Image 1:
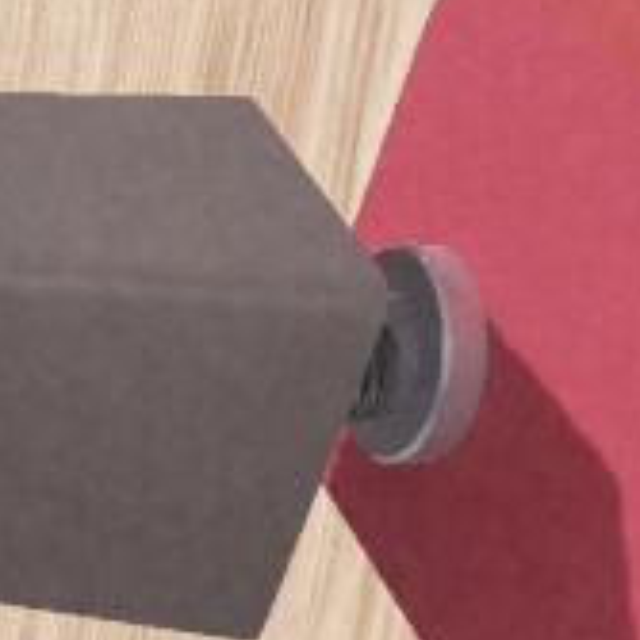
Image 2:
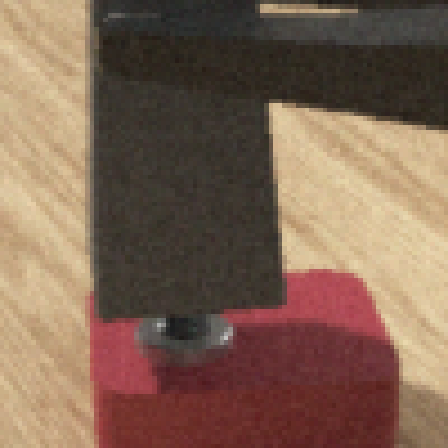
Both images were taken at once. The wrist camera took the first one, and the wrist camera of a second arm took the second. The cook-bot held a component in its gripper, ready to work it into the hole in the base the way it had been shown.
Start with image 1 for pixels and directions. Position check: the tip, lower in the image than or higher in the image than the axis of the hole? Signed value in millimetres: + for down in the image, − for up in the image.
+1.5

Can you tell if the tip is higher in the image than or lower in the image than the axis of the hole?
Lower
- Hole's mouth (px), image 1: (386, 352)
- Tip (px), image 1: (378, 372)
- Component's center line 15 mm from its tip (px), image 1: (195, 357)
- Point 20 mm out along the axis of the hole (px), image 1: (142, 339)
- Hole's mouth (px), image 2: (183, 328)
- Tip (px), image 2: (186, 330)
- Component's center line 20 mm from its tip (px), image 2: (181, 226)
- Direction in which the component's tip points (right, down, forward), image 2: [0.07, 0.89, 0.45]
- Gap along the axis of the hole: 0.3 mm
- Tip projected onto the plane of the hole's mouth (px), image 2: (186, 331)
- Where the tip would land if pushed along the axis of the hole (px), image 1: (381, 372)
